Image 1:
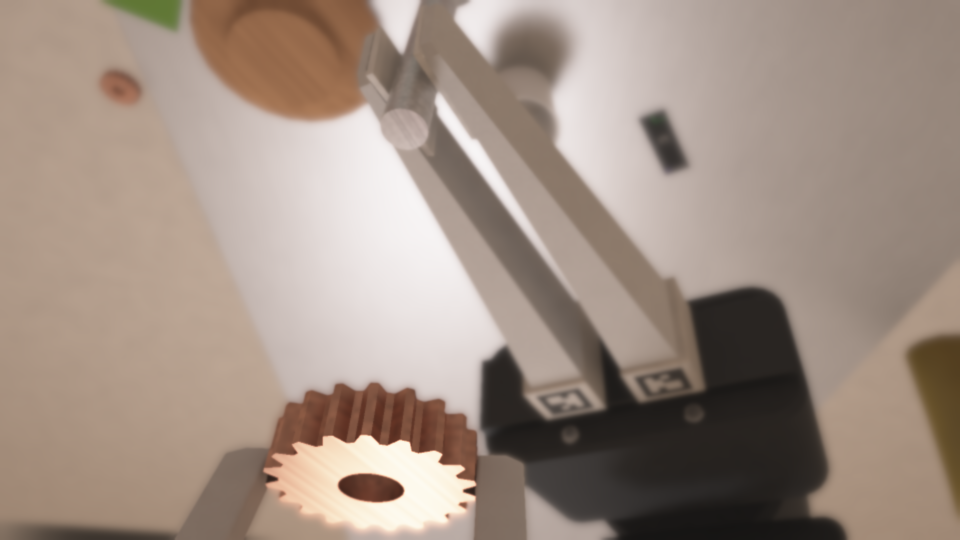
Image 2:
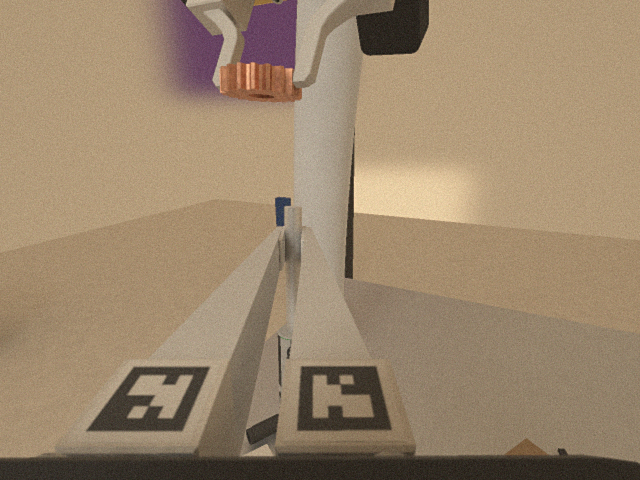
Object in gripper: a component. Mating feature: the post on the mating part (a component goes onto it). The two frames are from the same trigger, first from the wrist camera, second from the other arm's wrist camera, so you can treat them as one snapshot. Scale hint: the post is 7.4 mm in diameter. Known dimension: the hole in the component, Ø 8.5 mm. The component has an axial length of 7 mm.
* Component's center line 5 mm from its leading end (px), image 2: (261, 80)
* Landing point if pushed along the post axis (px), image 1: (421, 236)
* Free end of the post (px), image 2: (293, 206)
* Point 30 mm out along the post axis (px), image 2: (292, 131)
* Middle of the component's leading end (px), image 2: (261, 96)
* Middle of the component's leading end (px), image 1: (378, 437)
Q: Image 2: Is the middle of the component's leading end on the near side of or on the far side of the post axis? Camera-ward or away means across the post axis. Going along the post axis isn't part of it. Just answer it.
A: Near side
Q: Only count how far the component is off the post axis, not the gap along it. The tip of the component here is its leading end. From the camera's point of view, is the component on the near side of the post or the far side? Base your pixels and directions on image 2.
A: The near side.
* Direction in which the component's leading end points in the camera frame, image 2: [-0.05, 0.97, 0.24]
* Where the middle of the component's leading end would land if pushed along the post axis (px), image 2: (265, 213)
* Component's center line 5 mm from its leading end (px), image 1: (373, 472)
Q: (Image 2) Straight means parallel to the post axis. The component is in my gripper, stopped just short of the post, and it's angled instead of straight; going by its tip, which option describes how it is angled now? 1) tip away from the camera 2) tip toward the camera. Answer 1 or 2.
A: 1
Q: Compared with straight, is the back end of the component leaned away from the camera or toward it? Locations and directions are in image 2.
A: Toward the camera
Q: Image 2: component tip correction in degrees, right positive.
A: 2
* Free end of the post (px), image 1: (403, 129)
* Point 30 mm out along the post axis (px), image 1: (363, 275)
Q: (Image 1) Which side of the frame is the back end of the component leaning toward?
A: Right
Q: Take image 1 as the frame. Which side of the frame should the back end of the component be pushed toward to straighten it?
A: Left
